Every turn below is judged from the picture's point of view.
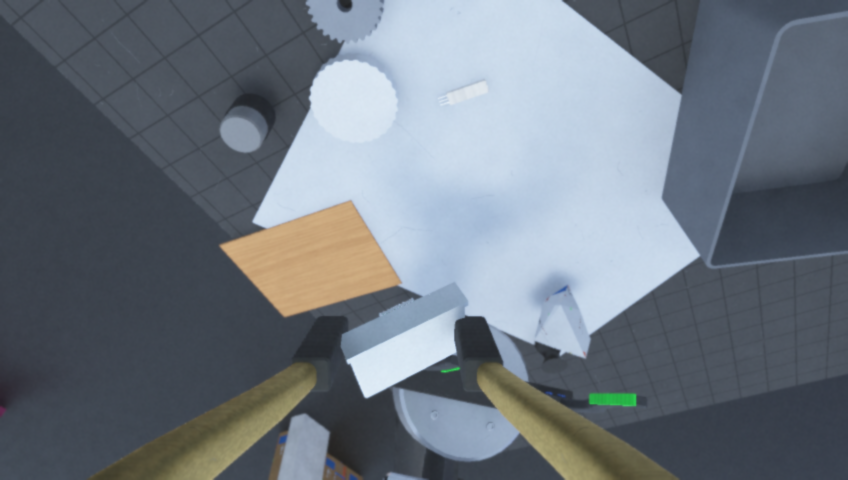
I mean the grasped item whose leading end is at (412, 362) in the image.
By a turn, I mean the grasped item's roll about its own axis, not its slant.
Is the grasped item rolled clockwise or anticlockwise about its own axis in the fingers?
anticlockwise
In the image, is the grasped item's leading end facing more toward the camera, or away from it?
away
